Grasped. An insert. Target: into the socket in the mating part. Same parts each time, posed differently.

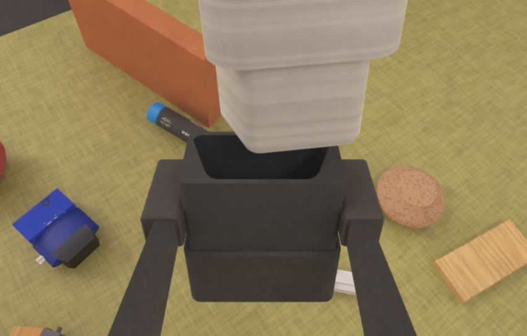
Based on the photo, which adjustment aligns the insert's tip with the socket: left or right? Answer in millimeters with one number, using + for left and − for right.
+8.4

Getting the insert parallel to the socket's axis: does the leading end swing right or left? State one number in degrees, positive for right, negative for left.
-2

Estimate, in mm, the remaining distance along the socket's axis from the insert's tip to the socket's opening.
8.7 mm

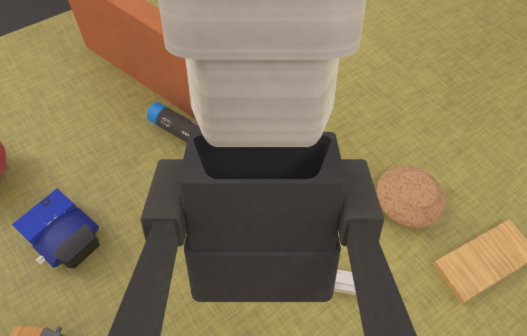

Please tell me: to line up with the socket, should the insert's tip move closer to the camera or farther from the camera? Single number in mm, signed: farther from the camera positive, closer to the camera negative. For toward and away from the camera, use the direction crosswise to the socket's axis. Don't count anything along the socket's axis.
0.0

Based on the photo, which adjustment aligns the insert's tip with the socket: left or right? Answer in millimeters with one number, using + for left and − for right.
0.0

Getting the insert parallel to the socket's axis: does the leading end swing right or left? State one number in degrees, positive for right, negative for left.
0

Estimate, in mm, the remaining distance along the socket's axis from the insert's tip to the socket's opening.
8.9 mm

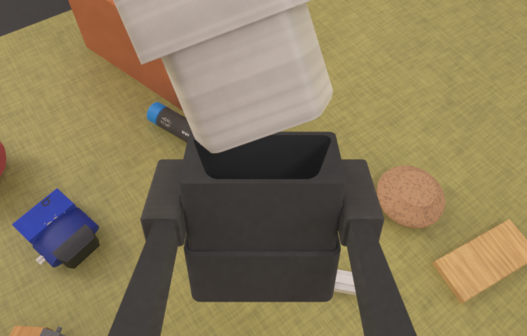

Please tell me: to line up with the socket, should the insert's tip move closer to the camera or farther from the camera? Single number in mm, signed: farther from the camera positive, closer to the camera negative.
+4.0

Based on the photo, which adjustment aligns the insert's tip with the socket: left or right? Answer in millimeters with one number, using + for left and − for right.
+0.7

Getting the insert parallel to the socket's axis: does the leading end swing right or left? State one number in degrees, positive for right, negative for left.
-20

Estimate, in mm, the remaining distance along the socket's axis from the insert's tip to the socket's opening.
11.2 mm
